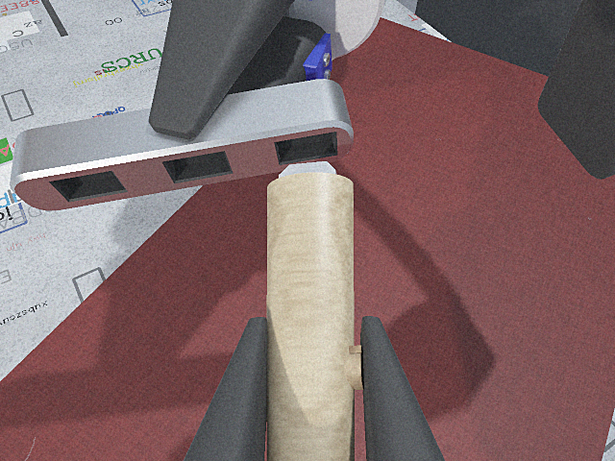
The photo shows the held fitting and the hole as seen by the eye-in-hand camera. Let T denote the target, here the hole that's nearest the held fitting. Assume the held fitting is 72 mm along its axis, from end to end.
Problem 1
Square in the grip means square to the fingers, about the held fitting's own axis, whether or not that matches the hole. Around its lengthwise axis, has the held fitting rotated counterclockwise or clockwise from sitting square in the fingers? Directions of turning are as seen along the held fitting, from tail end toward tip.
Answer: Counterclockwise

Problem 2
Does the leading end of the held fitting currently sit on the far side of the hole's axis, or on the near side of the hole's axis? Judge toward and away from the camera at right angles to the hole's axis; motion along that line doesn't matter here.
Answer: Near side

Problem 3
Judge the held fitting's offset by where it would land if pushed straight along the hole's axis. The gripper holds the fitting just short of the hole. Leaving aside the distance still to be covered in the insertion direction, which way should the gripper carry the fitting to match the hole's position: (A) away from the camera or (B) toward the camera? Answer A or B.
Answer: A

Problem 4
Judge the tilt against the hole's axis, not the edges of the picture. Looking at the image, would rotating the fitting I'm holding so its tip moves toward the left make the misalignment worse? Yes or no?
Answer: No

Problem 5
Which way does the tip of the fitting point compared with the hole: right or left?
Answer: Right

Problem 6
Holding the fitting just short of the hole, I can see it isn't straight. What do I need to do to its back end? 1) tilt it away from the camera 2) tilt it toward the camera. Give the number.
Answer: 2

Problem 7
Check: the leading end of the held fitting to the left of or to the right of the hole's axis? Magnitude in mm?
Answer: Left, 0.2 mm

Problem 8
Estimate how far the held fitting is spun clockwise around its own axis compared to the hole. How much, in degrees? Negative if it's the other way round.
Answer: -8

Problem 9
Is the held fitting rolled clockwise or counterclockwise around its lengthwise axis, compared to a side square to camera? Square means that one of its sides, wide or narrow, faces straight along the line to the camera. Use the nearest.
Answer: Counterclockwise
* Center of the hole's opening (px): [306, 148]
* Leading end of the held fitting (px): [309, 167]
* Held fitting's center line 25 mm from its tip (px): [310, 262]
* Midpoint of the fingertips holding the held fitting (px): [314, 327]
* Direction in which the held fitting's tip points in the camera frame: [0.00, -0.93, 0.37]
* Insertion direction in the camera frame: [-0.16, -0.87, 0.47]
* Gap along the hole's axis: 12.1 mm
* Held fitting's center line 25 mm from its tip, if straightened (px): [327, 257]
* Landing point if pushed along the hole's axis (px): [302, 130]
